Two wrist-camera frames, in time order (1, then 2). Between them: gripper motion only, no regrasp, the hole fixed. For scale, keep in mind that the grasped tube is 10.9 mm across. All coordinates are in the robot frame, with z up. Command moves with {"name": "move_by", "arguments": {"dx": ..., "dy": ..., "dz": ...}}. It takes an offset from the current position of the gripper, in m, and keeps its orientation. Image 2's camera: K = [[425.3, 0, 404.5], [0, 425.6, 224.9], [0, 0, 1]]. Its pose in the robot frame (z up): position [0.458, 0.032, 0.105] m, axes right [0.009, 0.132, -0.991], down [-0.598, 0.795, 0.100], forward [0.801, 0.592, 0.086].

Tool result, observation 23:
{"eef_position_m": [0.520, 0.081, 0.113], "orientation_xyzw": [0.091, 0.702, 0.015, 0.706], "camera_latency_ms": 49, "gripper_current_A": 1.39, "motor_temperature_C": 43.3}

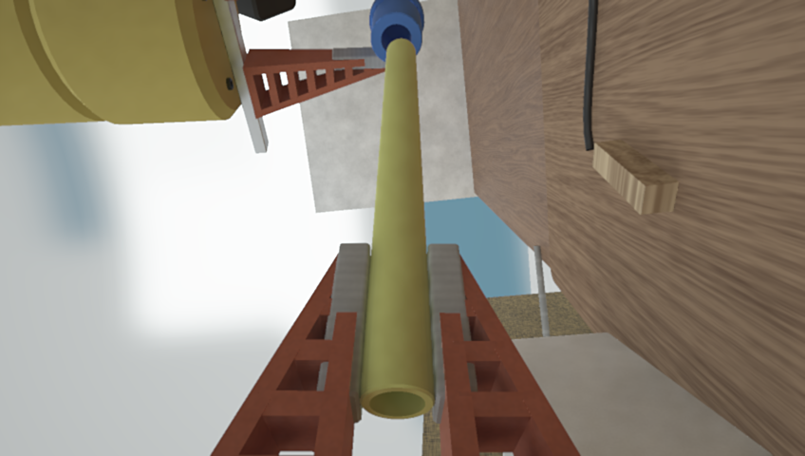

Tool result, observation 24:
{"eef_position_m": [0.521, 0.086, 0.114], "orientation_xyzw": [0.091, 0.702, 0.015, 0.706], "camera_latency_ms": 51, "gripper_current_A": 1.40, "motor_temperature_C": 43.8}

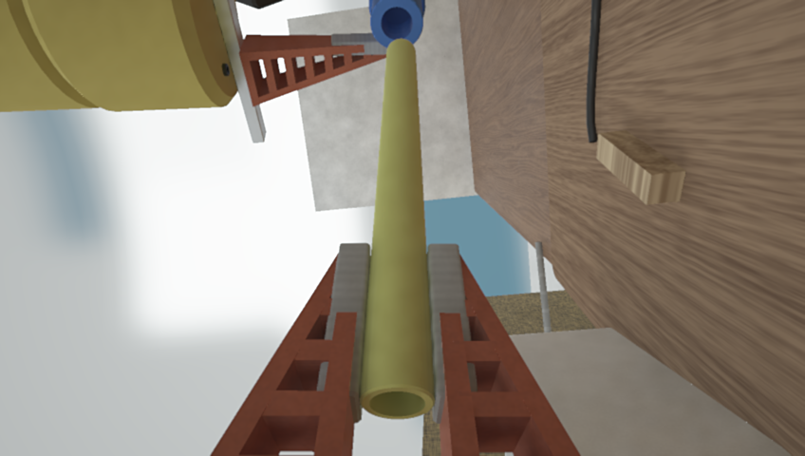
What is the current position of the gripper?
[0.521, 0.086, 0.114]

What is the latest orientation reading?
[0.091, 0.702, 0.015, 0.706]

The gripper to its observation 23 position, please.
{"name": "move_by", "arguments": {"dx": -0.001, "dy": -0.005, "dz": -0.001}}
